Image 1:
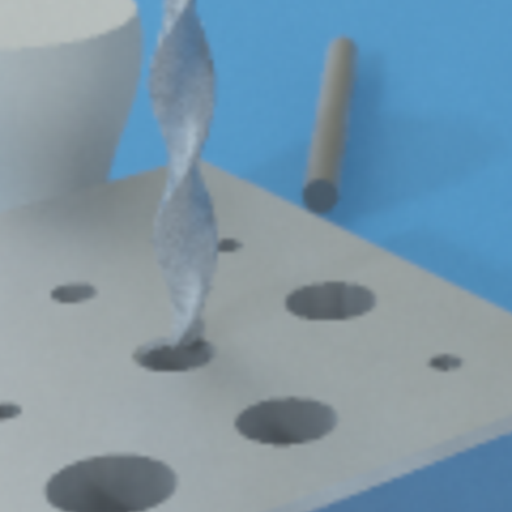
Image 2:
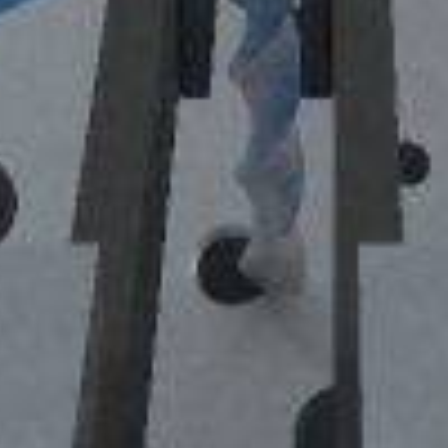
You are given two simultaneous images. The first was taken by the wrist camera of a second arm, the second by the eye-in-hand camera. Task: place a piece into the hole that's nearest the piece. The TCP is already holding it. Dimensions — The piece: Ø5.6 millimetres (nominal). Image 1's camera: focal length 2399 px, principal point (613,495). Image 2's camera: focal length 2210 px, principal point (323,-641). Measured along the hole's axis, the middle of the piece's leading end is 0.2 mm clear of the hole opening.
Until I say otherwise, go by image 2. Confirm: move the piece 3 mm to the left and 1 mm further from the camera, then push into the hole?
Not yet. Swing the piece's back end 3° further from the camera, pivoting on its leading end. Then make that move, and guide it straight in.
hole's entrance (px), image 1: (174,353)
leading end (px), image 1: (187,335)
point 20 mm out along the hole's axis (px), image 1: (156,136)
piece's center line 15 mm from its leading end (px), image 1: (183,175)
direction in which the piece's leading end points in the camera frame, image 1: [-0.07, 0.87, 0.48]
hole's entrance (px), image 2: (233,265)
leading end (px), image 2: (272,276)
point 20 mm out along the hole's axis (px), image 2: (227,120)
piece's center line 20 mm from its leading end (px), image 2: (267,144)
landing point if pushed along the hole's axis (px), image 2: (272,277)
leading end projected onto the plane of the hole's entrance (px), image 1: (187,337)
